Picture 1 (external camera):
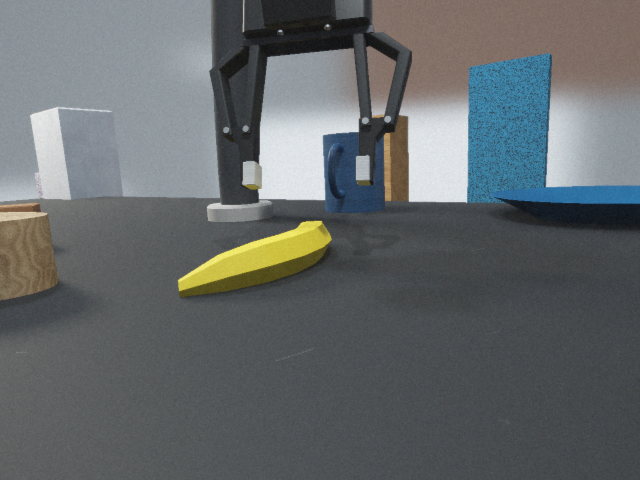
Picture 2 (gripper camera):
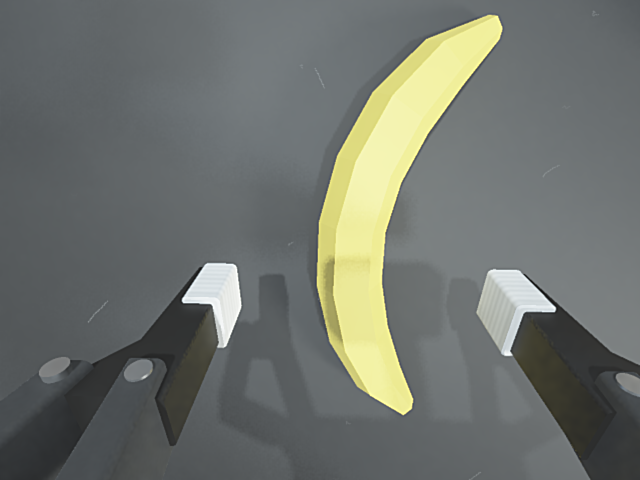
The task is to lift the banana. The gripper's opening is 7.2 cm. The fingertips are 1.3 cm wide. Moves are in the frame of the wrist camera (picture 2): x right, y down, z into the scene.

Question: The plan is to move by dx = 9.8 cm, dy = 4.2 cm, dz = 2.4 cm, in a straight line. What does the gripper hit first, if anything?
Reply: Nothing

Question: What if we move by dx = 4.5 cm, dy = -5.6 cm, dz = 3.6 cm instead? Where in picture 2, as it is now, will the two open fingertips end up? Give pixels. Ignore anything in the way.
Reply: (370, 138) and (548, 141)

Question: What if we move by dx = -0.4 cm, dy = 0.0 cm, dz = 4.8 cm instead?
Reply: (256, 271) and (418, 275)
